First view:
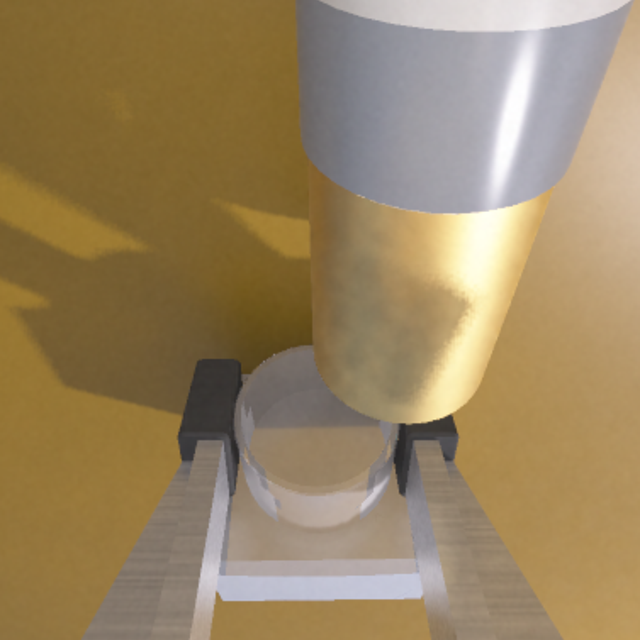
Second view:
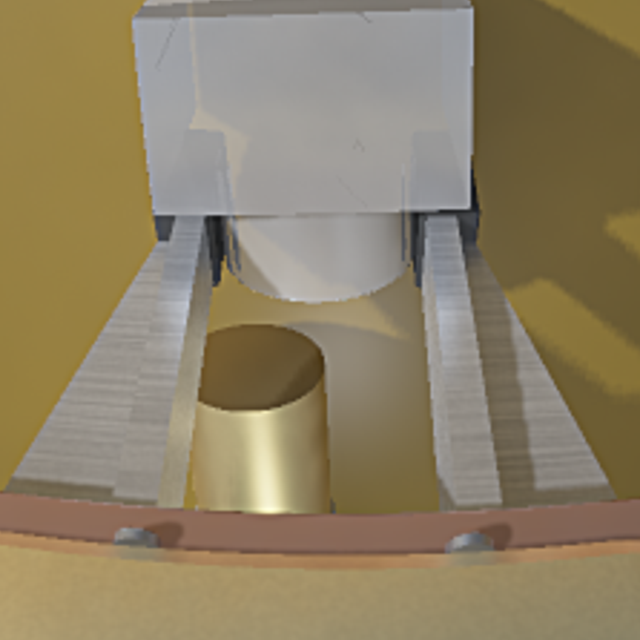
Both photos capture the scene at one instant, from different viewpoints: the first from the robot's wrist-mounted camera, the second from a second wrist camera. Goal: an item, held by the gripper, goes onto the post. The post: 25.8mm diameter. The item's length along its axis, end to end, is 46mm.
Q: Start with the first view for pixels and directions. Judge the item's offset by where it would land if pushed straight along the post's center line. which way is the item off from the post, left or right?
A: left
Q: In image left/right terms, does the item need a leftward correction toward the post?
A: No
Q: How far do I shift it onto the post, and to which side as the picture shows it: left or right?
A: 13 mm to the right
